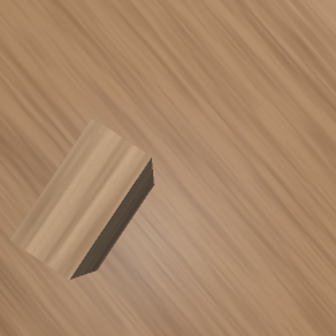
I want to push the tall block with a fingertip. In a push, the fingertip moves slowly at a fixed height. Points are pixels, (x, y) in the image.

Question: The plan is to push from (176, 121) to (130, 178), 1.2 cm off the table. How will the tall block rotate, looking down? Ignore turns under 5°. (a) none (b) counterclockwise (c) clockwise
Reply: a
